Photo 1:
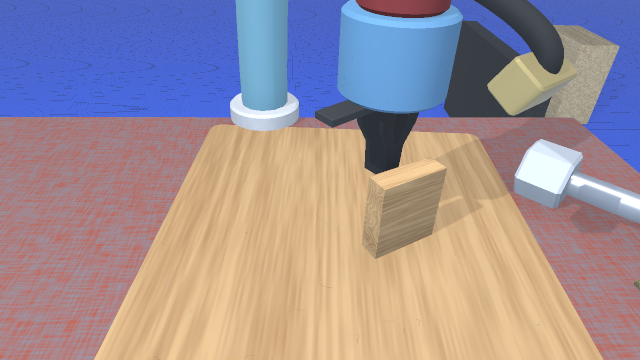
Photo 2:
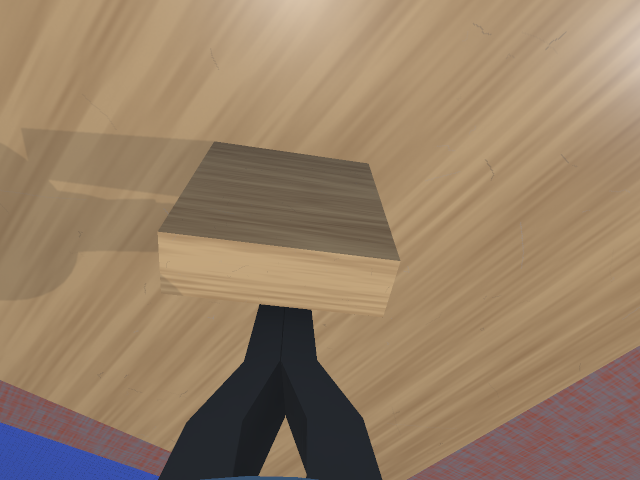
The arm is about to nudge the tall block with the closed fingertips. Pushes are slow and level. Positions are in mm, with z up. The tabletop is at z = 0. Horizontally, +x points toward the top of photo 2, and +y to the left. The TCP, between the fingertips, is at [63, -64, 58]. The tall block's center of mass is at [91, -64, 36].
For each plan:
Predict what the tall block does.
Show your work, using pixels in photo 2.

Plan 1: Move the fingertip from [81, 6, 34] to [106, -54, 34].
Center of mass: [285, 215]
Path: [90, 238] to [255, 172]
Looking along the push, its line passes 17 mm left of the center of mass.
Pushing on the left turns it clockwise.
Answer: It slides, and turns clockwise by about 20° (seen from above).
